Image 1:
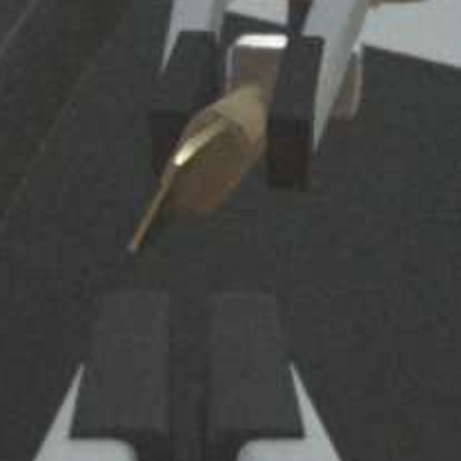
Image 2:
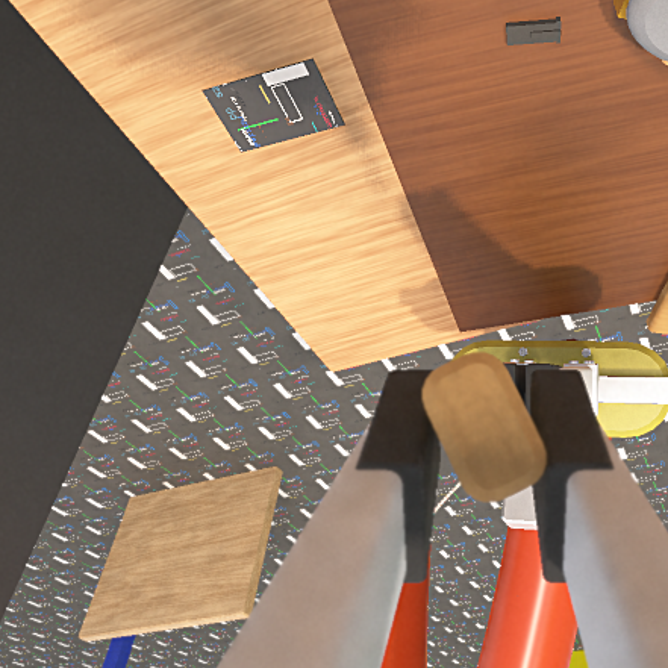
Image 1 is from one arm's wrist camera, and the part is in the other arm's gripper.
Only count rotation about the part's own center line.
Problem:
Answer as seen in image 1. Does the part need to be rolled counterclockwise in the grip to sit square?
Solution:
yes
